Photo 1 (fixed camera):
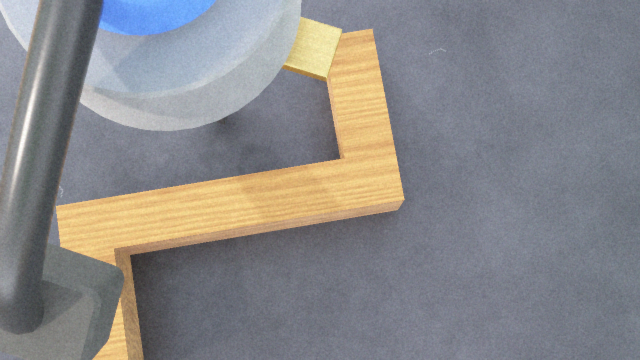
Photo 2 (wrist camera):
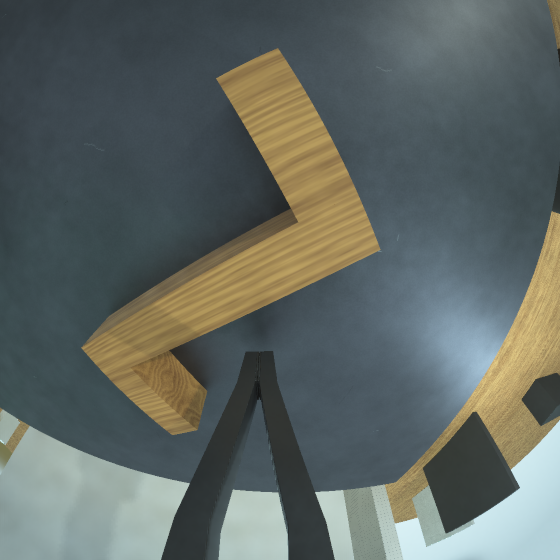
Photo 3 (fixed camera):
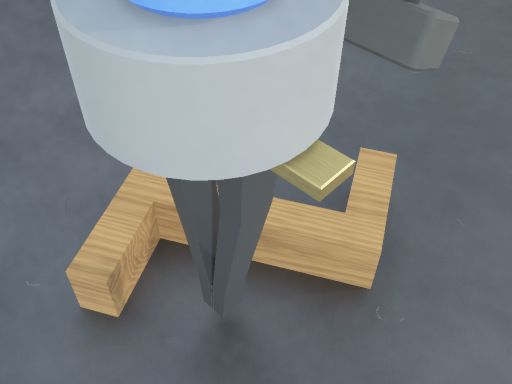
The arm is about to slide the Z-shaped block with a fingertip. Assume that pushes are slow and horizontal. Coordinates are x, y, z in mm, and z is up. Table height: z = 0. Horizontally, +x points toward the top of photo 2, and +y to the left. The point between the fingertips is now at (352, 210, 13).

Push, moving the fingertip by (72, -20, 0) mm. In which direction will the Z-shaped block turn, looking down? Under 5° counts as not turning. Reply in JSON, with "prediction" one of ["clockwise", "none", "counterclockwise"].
{"prediction": "counterclockwise"}
